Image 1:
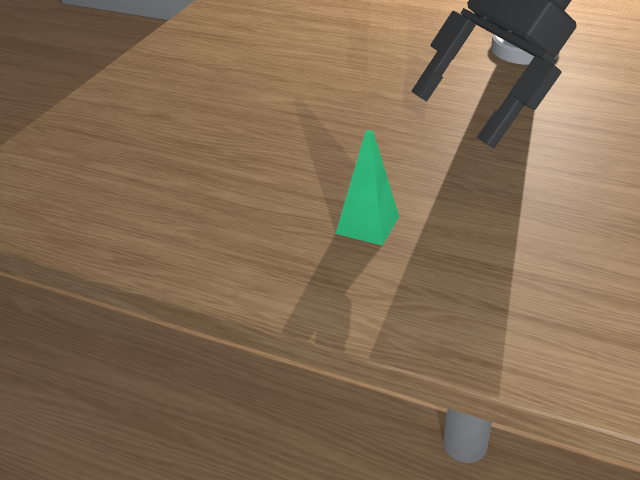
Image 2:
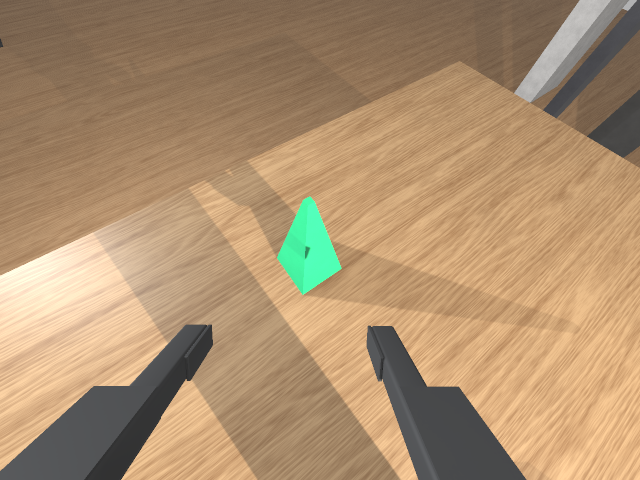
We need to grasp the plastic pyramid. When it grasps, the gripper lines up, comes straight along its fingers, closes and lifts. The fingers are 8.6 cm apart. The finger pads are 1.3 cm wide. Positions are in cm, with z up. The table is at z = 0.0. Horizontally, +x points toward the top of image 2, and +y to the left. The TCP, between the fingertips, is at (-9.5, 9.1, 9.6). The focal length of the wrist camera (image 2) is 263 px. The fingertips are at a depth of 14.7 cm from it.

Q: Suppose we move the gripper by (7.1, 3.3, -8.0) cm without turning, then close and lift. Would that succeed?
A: No

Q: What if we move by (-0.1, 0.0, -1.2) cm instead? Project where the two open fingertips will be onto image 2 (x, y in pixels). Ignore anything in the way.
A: (219, 339) and (363, 340)

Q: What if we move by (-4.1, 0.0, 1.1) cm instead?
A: (186, 427) and (379, 427)

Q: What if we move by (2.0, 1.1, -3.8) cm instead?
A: (220, 313) and (339, 314)

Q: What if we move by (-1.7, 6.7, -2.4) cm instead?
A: (106, 370) and (252, 370)
